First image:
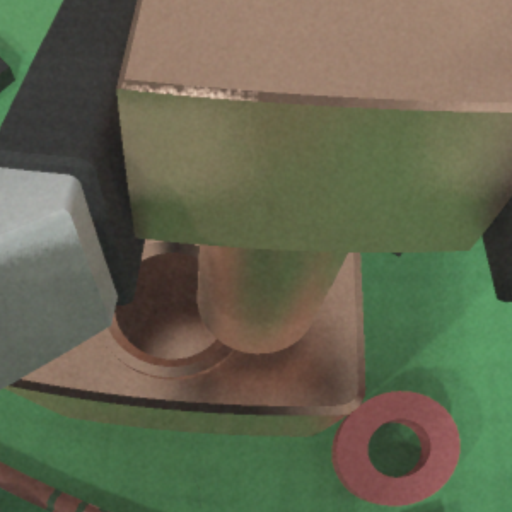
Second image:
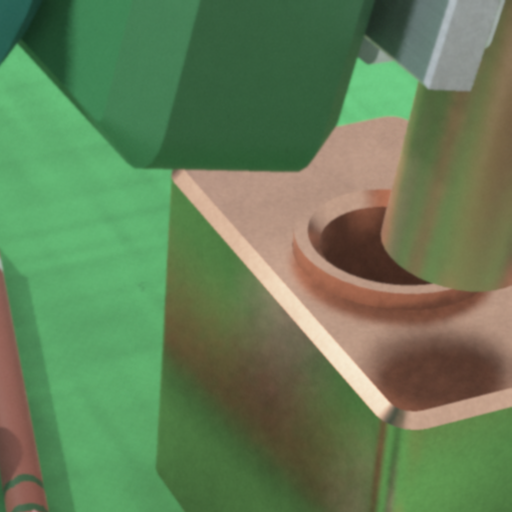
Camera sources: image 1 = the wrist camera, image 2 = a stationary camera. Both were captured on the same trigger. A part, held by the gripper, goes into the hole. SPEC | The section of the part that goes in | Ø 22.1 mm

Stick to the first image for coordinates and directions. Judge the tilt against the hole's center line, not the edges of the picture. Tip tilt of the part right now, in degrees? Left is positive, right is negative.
+5°
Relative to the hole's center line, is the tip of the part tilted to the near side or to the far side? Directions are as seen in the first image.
near side
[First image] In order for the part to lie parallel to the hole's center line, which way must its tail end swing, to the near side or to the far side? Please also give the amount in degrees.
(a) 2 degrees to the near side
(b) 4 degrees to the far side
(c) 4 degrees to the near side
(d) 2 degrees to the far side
c
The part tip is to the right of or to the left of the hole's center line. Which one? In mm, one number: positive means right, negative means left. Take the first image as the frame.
16
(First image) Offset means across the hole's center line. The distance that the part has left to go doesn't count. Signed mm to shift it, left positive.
16 mm
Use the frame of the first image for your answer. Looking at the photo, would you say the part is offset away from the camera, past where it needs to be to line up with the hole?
No
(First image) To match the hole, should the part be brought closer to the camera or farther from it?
Farther
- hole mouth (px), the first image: (170, 302)
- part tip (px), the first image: (257, 298)
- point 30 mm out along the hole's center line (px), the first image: (153, 251)
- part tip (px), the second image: (455, 246)
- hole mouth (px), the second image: (395, 235)
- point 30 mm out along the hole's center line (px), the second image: (416, 65)
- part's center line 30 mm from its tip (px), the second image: (503, 71)
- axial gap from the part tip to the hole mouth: 9 mm
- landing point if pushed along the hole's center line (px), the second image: (448, 294)
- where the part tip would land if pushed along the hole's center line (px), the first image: (256, 310)
